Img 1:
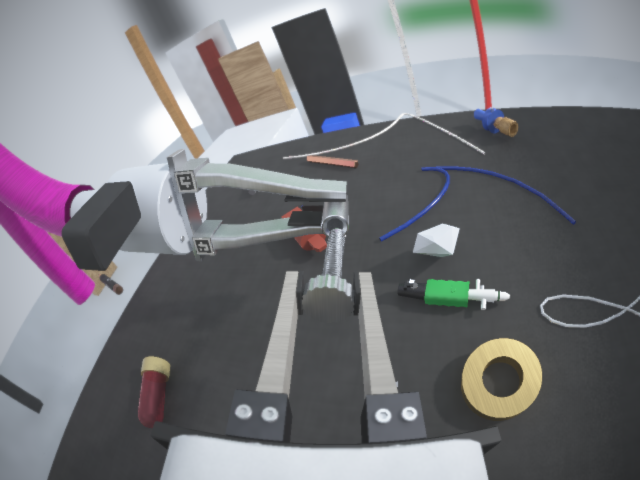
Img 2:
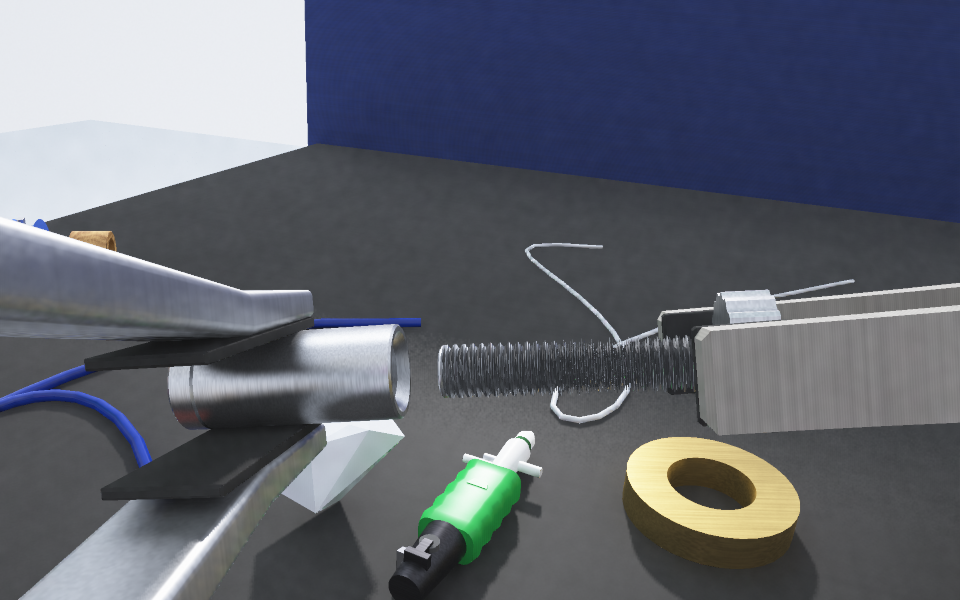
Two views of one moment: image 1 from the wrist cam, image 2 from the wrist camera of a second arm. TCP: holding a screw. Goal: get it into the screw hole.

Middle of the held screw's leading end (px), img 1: (337, 235)
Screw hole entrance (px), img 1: (335, 227)
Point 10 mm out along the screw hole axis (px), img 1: (334, 236)
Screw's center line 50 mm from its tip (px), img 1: (328, 295)
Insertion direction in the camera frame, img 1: [0.07, -0.56, 0.83]
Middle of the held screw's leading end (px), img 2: (443, 371)
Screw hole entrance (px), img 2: (401, 371)
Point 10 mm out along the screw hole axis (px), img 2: (456, 367)
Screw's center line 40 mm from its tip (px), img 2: (669, 363)
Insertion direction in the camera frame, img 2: [-0.99, 0.07, 0.11]
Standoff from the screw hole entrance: 7.3 mm
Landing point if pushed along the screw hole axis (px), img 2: (403, 373)
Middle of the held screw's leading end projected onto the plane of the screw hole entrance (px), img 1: (337, 228)
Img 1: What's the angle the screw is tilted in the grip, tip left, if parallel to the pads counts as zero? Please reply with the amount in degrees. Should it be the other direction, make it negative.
-5
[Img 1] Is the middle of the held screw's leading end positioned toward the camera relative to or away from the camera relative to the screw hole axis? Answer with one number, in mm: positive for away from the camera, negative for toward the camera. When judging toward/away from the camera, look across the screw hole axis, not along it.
+0.7
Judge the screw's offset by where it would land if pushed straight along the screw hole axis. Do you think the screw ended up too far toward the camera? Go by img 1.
No
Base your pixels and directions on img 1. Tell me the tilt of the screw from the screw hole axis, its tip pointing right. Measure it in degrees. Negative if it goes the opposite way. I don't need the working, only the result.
+3
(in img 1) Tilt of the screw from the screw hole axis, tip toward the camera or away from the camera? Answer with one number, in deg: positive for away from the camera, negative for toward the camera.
-1
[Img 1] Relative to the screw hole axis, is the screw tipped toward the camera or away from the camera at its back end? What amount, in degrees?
Away, 1°
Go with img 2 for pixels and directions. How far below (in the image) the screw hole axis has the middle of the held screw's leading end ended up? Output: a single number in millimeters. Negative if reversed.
+0.5
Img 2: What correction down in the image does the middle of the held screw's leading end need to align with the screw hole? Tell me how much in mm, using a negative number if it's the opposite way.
-0.5
